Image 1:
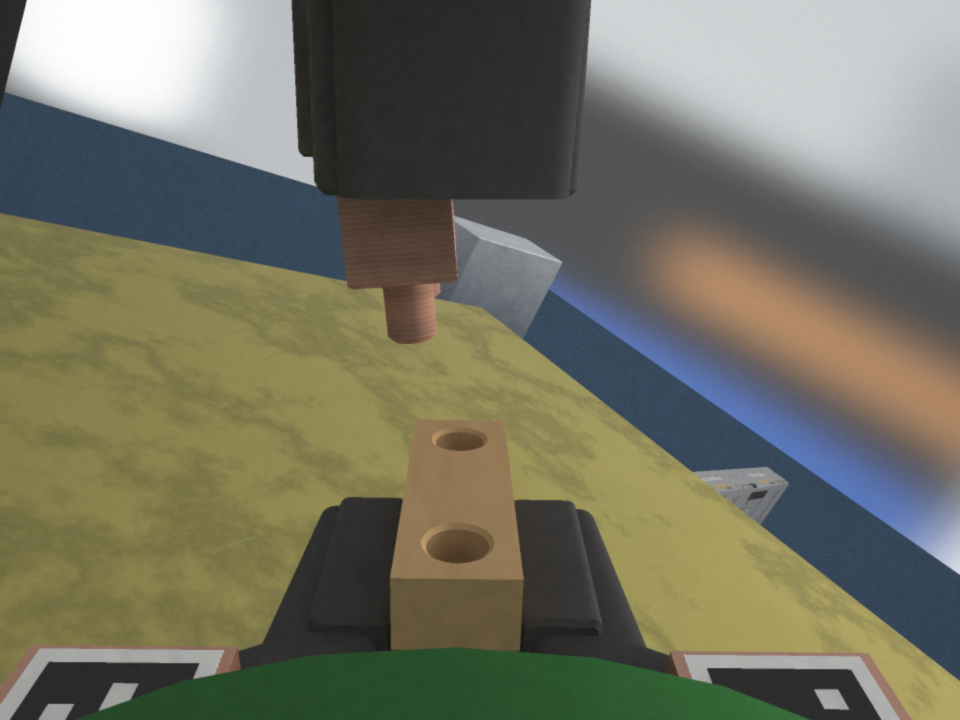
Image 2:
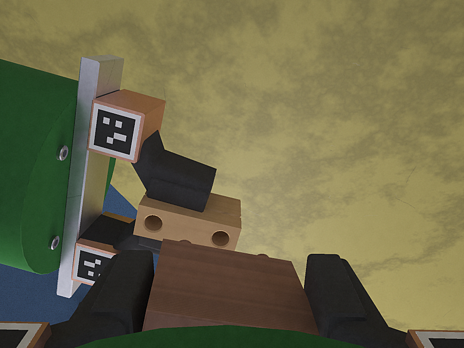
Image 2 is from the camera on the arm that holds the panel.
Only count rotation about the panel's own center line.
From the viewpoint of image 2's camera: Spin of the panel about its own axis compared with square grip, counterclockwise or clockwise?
clockwise
